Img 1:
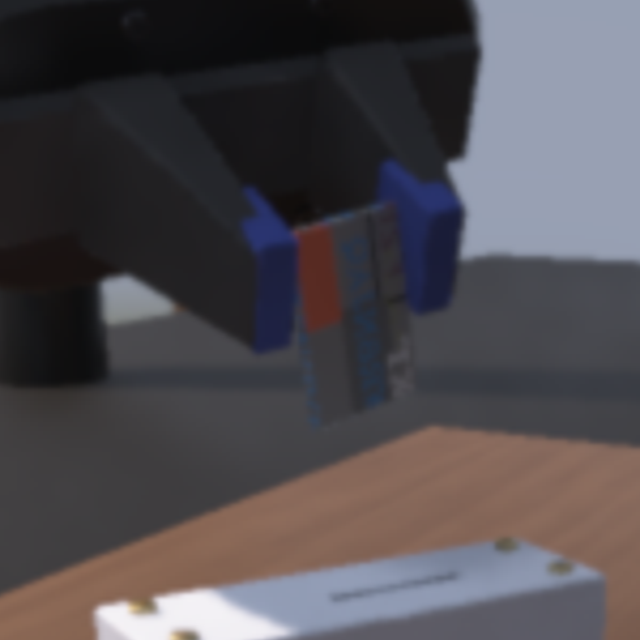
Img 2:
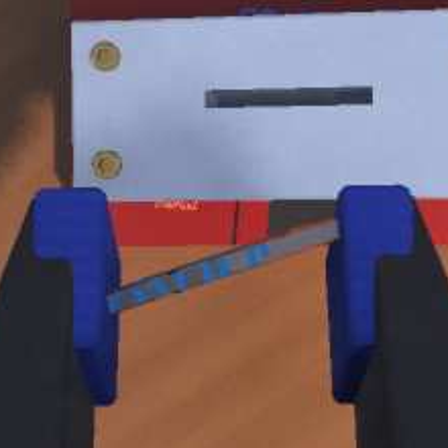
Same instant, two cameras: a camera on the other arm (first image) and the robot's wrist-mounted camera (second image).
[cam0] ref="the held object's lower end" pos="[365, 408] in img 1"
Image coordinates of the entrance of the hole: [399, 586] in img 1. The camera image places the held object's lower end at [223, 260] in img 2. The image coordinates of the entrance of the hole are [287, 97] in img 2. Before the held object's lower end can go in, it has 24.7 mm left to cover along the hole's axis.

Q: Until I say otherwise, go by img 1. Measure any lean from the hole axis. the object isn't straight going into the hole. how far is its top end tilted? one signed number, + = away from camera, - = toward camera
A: -8°
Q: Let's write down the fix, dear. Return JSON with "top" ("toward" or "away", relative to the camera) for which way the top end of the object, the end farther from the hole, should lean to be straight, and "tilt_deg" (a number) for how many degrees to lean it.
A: {"top": "away", "tilt_deg": 8}
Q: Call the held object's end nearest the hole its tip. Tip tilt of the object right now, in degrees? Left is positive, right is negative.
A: -5°
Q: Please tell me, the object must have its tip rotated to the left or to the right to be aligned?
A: To the left.
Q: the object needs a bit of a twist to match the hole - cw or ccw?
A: cw
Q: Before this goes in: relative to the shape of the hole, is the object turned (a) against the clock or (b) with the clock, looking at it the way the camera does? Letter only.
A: a
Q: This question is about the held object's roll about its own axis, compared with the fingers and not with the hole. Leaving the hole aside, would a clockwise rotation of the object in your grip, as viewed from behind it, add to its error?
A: No
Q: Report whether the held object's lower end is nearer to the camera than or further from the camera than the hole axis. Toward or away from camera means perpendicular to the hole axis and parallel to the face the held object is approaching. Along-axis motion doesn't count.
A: Further
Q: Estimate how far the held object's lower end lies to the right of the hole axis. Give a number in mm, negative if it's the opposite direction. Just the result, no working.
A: -5.1
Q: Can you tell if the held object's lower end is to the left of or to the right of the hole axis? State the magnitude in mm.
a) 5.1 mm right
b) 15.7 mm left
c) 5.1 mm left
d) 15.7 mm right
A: c
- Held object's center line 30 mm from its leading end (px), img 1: [344, 229]
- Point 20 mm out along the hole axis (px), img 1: [397, 464]
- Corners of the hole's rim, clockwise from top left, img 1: [326, 596], [459, 572], [468, 576], [334, 601]
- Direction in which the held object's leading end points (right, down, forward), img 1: [0.07, 0.89, 0.44]
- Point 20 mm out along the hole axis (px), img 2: [273, 89]
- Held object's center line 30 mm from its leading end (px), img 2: [223, 266]
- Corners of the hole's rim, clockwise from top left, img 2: [204, 90], [372, 86], [373, 104], [204, 108]
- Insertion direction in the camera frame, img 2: [0.15, 0.01, 0.99]
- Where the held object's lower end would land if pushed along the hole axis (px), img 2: [247, 245]
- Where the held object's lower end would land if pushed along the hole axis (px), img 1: [368, 549]
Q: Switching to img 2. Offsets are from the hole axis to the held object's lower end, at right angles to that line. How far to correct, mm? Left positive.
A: -5.9 mm
